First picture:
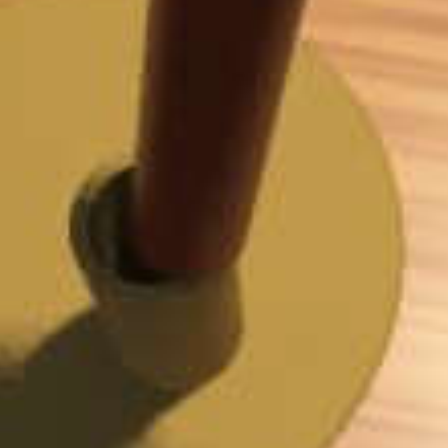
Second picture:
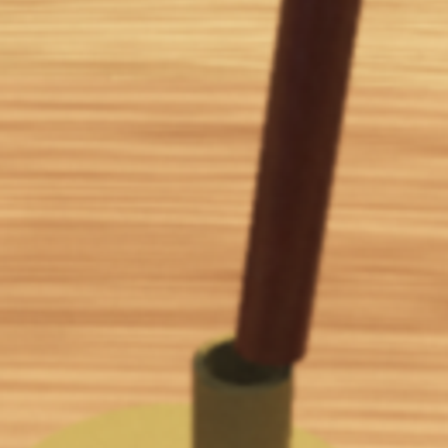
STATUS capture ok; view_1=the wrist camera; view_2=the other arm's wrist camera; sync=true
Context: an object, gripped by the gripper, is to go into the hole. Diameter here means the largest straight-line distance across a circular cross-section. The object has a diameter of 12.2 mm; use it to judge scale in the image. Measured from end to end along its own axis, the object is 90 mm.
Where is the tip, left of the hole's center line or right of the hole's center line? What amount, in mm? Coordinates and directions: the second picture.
Right, 4.3 mm
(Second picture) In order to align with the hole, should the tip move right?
No
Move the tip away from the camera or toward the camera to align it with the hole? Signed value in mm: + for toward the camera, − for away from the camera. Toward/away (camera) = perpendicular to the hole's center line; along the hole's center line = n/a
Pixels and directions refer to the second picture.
-0.3
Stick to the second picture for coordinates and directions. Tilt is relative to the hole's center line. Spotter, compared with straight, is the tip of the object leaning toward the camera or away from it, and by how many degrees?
Toward the camera, 9°
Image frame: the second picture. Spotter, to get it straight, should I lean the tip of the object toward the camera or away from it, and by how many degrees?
Away from the camera, 9°
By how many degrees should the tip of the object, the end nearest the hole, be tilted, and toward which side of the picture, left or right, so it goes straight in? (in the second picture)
5° to the right
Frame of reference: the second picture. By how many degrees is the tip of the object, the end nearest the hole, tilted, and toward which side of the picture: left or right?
5° to the left
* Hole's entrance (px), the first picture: (150, 223)
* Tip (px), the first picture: (189, 224)
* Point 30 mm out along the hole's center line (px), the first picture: (123, 125)
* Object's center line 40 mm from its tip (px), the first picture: (222, 24)
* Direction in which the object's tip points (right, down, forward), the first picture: [-0.12, 0.50, 0.86]
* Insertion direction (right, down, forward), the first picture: [0.00, 0.39, 0.92]
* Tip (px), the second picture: (270, 348)
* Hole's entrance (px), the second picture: (243, 361)
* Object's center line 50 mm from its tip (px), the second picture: (312, 59)
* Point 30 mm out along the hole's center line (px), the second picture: (247, 206)
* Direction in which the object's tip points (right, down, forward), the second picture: [-0.15, 0.79, 0.60]
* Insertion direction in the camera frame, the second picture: [-0.05, 0.70, 0.72]
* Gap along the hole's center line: 3.1 mm
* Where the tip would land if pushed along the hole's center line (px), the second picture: (269, 363)
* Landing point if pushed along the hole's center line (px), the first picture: (190, 233)
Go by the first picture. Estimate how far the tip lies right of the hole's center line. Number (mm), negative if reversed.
3.8
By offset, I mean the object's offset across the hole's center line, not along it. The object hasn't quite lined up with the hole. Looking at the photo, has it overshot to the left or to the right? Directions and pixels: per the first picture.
It has overshot to the right.
